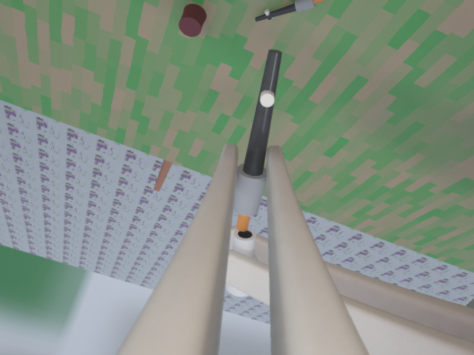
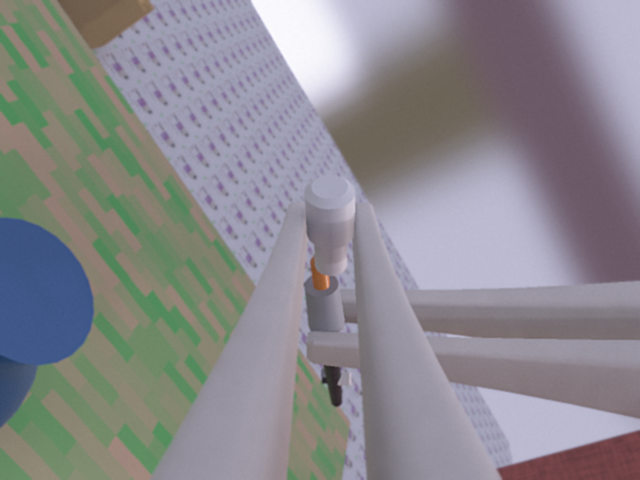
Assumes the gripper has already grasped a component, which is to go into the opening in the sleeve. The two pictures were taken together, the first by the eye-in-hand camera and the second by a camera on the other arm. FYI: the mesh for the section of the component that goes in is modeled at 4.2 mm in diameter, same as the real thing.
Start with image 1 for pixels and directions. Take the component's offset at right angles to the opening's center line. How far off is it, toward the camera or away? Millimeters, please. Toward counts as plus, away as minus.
-3 mm

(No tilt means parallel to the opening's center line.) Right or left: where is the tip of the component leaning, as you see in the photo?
left

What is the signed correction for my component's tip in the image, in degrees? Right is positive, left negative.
5°

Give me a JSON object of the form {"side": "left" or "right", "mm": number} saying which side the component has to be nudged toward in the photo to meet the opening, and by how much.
{"side": "right", "mm": 1}

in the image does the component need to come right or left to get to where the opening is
right

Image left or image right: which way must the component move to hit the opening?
Image right

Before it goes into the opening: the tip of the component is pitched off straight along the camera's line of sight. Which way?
Away from the lens

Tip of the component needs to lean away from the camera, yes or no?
No
